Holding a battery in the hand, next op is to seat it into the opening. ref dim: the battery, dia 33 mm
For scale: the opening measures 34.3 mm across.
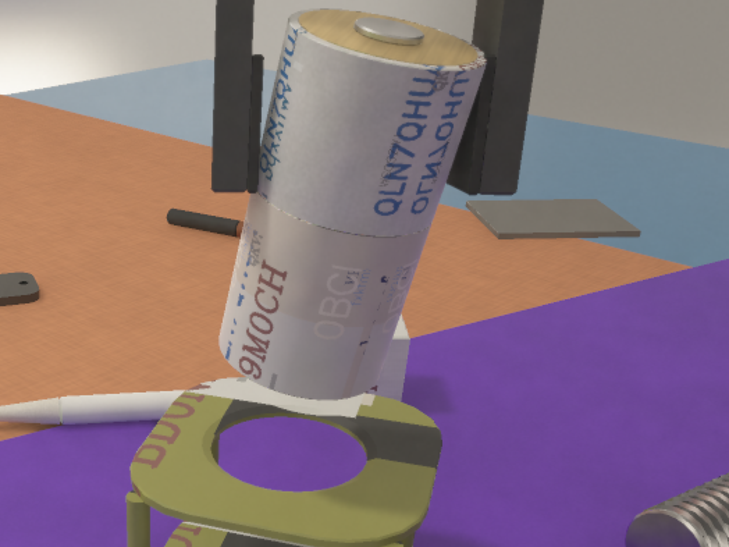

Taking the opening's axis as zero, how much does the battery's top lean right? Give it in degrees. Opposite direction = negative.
10
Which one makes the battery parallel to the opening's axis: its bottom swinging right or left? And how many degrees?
right, 10 degrees
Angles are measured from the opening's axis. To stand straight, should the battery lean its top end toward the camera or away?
away
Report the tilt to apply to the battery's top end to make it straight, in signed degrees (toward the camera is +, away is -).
-4°
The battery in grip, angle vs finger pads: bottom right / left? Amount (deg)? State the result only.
left, 9 degrees
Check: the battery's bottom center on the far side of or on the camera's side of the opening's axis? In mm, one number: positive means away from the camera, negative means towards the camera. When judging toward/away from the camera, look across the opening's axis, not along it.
-5.9
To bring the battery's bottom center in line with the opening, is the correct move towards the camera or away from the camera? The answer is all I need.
away
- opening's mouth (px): [288, 445]
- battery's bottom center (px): [298, 355]
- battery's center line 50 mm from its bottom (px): [368, 103]
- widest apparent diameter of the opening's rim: 156 px
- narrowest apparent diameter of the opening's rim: 78 px
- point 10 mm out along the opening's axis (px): [292, 405]
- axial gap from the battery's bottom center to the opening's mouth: 24.4 mm
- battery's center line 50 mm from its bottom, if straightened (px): [320, 93]
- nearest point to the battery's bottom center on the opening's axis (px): [296, 343]
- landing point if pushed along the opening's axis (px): [290, 459]
